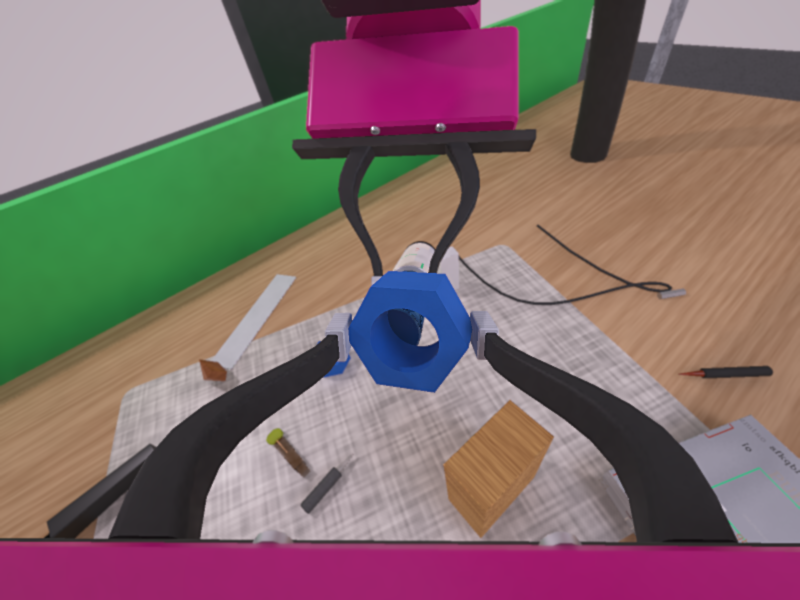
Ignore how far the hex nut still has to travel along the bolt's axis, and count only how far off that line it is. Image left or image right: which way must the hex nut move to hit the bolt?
Image left

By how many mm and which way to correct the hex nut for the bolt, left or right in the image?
7.6 mm left

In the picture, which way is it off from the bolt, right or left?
right

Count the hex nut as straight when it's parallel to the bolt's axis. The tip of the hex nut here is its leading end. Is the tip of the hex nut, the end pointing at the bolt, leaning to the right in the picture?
Yes

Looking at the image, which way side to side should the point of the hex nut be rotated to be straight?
Left

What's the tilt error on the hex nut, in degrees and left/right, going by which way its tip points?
8° right

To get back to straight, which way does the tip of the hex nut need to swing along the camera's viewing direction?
Away from the camera

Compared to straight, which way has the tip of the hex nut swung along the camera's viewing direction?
Toward the camera

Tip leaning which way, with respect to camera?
Toward the camera.

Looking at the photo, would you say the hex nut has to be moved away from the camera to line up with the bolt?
Yes

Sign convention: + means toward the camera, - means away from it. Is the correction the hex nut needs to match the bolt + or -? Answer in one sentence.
The correction is -.
